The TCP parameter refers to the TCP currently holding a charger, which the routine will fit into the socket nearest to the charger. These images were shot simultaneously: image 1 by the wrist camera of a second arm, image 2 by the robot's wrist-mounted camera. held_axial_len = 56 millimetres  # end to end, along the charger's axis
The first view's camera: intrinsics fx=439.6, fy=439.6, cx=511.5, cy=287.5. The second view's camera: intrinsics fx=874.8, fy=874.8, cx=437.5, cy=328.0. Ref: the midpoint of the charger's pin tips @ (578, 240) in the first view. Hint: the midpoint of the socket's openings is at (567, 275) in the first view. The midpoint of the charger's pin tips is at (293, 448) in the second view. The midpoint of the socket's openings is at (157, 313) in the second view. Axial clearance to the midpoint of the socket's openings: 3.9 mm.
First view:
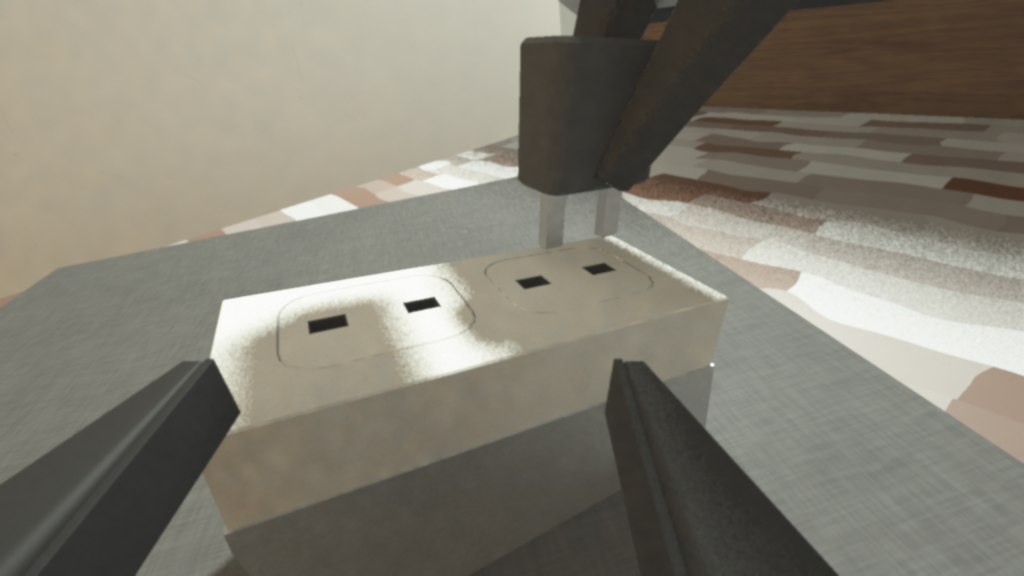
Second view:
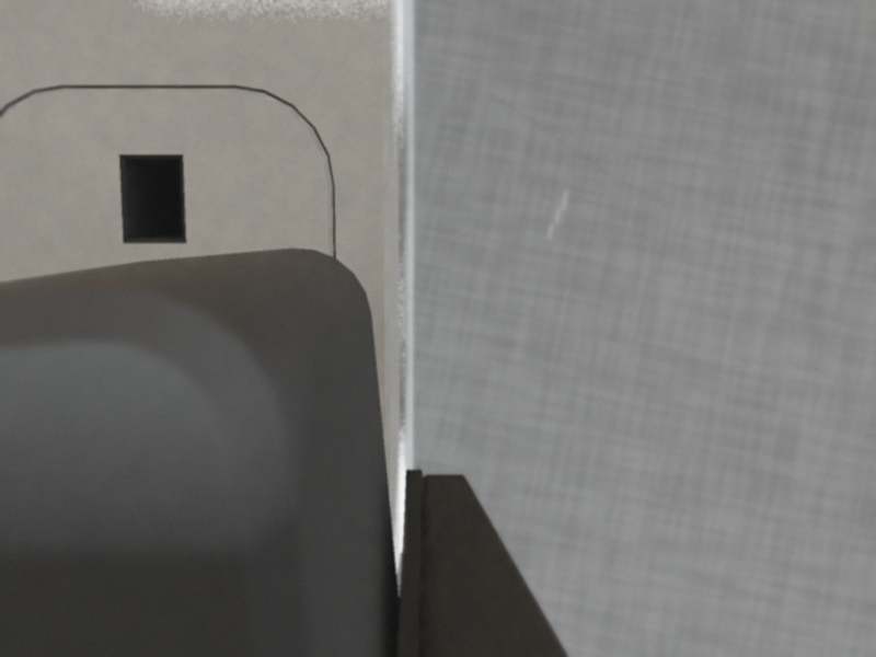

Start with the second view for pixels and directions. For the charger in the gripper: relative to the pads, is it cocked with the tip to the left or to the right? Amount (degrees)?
0 degrees

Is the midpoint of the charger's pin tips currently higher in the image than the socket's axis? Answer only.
No

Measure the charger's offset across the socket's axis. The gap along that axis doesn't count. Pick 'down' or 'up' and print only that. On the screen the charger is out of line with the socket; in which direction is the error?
down

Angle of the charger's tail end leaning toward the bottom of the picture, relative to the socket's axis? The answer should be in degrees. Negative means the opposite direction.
0

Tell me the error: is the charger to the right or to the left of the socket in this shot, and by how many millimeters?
To the right, 13.6 millimeters

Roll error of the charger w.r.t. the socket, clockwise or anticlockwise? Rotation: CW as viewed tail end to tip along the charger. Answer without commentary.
Anticlockwise

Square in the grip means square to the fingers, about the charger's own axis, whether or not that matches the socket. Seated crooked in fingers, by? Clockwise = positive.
-5°

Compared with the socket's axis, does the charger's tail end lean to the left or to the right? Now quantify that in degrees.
0 degrees

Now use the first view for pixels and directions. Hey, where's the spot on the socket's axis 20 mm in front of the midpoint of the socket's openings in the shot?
(572, 207)

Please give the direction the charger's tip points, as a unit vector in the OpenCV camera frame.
[-0.01, 0.89, 0.46]

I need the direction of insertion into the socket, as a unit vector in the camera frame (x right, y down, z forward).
[-0.01, 0.89, 0.46]

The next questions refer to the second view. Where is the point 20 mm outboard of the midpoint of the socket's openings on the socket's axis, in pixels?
(72, 343)

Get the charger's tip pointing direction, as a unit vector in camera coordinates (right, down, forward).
[0.00, -0.13, 0.99]

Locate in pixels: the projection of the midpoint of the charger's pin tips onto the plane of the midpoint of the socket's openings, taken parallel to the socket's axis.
(299, 438)

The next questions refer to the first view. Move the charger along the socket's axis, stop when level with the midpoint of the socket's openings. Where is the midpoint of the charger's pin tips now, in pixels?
(577, 251)

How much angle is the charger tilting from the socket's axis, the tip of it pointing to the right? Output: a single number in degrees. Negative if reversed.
0
